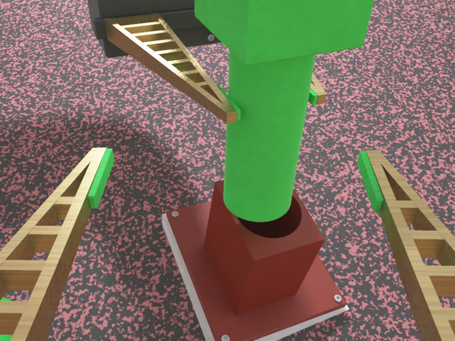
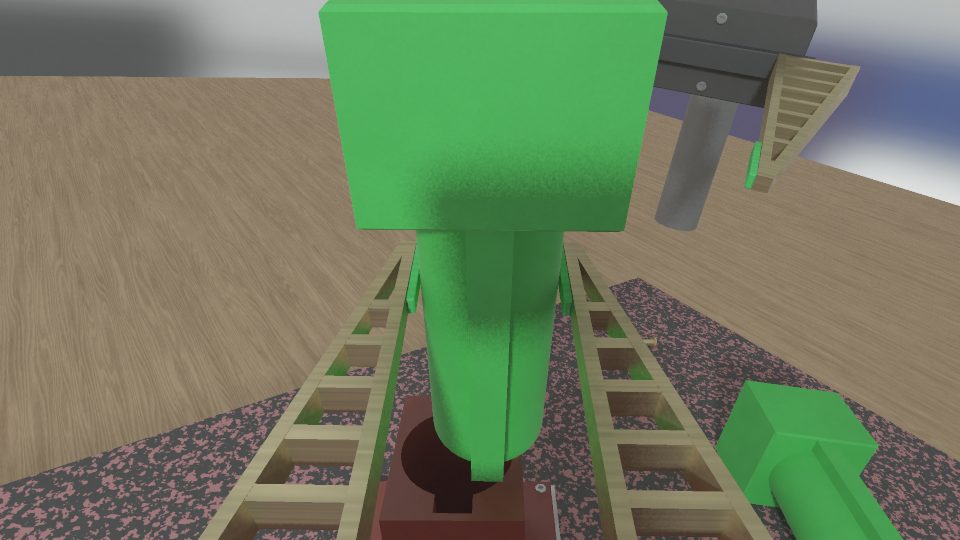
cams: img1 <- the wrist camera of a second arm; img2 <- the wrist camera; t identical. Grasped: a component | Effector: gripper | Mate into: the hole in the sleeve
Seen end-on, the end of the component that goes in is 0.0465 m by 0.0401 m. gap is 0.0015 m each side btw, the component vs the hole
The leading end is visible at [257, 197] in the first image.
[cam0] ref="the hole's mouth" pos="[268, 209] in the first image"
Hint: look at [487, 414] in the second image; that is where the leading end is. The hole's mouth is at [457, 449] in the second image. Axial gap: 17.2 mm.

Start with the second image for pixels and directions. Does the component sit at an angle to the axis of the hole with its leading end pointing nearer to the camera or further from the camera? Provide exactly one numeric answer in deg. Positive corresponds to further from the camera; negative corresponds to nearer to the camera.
10.9

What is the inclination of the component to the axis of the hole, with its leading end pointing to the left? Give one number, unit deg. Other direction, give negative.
0.8

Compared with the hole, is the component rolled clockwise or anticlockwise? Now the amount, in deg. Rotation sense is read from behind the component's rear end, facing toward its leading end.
0.2 degrees anticlockwise
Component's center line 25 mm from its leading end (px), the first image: [260, 164]
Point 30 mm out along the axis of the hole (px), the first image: [278, 178]
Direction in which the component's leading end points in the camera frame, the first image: [-0.04, 0.78, 0.63]
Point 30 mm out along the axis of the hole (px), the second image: [453, 389]
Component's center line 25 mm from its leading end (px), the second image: [488, 369]
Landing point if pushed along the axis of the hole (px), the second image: [488, 448]
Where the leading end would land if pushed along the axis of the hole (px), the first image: [252, 215]
